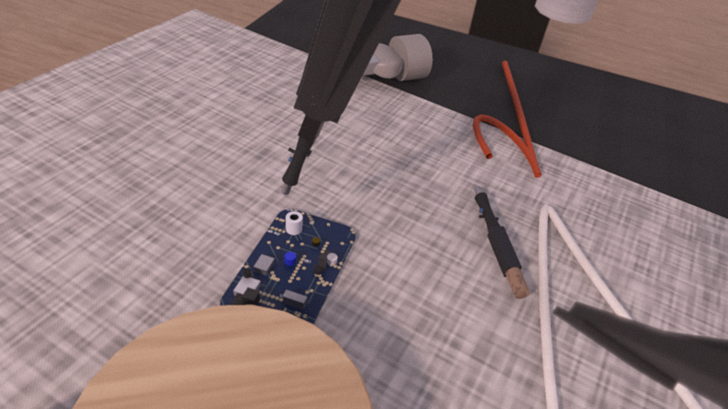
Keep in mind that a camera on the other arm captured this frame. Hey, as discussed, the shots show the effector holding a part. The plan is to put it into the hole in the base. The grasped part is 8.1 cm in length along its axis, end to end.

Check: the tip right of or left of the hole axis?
Left
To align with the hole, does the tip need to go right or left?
Right
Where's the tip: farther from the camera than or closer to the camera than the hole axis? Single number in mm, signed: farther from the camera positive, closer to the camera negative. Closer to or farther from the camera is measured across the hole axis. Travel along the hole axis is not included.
-4
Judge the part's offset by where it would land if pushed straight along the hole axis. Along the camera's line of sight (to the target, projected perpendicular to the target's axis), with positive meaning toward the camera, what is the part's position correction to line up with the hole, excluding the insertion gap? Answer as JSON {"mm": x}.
{"mm": -4}
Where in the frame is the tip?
(285, 192)
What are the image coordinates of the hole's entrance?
(294, 217)
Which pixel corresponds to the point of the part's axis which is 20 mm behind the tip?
(297, 162)
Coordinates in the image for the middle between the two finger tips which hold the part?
(316, 108)
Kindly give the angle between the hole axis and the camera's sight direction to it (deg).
45
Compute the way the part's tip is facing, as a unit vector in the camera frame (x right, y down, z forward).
[-0.38, 0.69, 0.62]
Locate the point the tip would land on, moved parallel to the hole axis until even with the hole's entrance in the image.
(285, 222)
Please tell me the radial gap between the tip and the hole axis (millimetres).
6
